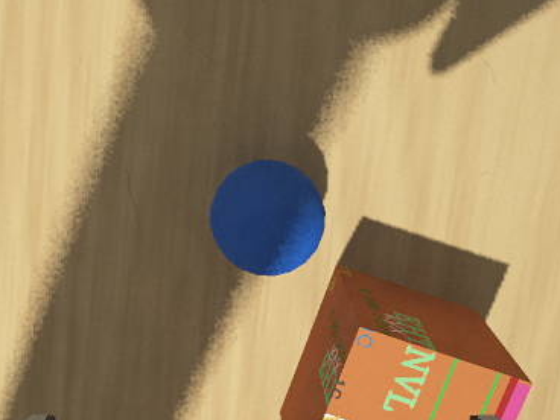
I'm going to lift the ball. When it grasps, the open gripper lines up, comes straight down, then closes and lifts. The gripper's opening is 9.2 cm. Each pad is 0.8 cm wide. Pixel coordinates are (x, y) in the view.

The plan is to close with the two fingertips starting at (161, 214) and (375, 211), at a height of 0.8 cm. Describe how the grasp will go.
It's held firmly, and lifts cleanly.
